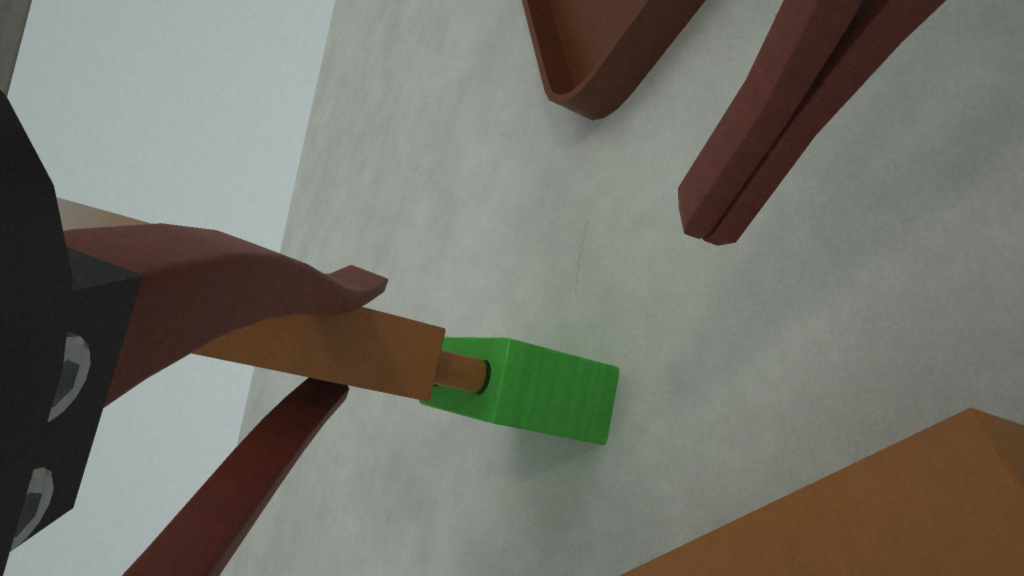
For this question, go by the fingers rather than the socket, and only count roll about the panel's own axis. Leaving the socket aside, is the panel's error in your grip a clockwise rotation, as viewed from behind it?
No
